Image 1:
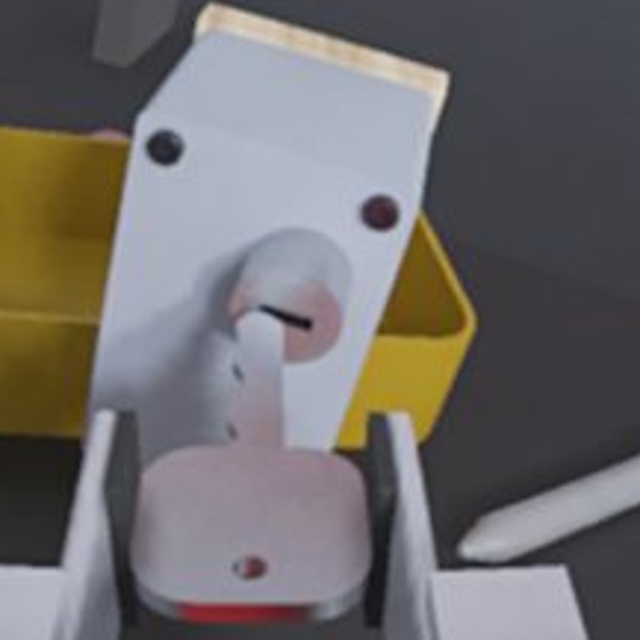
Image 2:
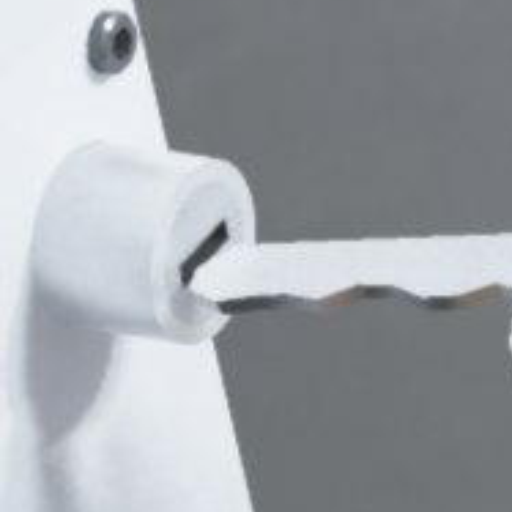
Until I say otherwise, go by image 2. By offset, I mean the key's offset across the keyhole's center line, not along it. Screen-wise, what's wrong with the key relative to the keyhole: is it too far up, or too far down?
It's too far down on the screen.
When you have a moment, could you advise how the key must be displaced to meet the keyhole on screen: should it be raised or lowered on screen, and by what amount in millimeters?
Raised, 3.2 mm
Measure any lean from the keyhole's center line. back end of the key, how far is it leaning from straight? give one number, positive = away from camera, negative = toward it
+4°
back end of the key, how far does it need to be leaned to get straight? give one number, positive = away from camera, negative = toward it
-4°
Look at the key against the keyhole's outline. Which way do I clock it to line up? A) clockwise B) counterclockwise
A
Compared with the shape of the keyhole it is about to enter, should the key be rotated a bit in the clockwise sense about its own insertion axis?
Yes
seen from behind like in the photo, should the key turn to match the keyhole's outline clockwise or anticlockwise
clockwise
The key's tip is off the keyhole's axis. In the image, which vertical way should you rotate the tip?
Up
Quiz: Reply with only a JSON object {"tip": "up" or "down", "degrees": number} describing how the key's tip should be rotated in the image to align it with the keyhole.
{"tip": "up", "degrees": 11}
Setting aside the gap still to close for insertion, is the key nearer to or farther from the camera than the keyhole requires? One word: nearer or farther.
nearer
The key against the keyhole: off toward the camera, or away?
toward the camera
